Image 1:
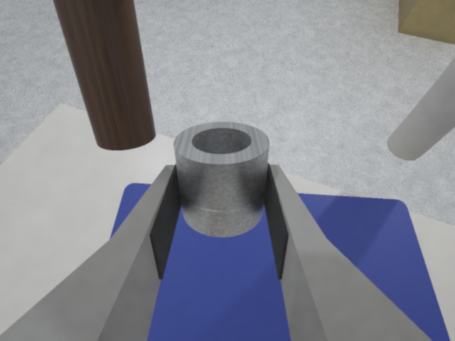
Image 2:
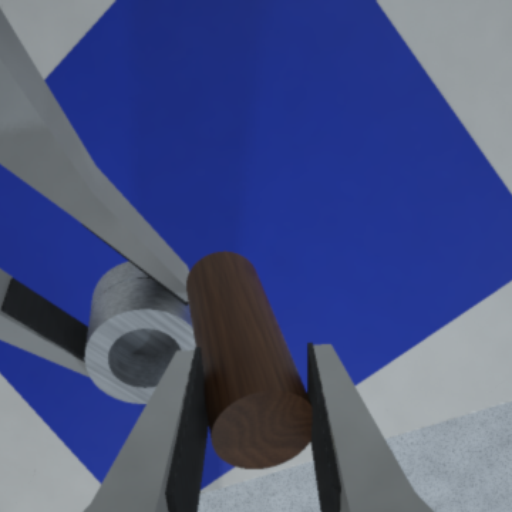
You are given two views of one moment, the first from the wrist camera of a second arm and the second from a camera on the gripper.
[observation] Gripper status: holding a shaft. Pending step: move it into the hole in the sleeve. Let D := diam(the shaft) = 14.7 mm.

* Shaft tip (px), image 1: [127, 137]
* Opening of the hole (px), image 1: [221, 139]
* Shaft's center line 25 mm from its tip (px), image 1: [101, 28]
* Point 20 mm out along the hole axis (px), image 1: [220, 59]
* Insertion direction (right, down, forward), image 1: [0.01, 0.84, 0.54]
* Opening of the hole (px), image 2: [145, 359]
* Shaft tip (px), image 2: [222, 284]
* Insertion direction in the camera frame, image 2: [-0.19, -0.56, 0.81]
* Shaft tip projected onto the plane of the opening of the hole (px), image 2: [221, 281]
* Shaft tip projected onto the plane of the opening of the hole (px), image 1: [128, 142]
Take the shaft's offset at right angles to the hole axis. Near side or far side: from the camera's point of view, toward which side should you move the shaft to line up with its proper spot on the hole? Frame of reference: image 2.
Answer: Far side
